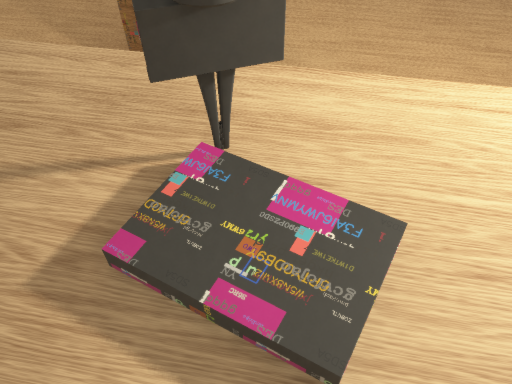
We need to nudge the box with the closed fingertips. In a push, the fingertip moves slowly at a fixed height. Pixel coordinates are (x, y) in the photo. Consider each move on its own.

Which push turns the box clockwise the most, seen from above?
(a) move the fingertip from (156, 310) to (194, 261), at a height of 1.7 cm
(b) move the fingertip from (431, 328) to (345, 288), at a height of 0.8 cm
(a)

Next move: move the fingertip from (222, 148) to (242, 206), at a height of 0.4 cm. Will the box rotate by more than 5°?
Yes.

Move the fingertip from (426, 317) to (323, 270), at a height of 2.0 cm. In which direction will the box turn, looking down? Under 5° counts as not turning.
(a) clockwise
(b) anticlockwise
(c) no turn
c

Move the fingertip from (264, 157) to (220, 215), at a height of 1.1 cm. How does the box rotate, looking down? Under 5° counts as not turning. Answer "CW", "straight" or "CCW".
CCW

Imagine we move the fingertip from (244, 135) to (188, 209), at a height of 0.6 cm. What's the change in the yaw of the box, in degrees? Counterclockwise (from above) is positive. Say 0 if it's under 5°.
25

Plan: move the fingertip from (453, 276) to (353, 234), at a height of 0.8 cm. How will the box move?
It slides, and turns counterclockwise by about 10° (seen from above).

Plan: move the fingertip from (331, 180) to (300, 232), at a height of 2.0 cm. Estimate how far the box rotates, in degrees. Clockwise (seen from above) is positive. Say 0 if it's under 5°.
13

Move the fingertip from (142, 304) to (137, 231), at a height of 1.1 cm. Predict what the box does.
It slides, and turns clockwise by about 20° (seen from above).

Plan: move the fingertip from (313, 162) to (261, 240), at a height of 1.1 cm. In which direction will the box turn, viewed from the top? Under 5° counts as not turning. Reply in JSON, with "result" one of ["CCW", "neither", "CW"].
{"result": "neither"}

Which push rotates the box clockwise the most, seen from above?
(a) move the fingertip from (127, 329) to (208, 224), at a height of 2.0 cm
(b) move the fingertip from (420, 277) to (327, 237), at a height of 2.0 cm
(a)
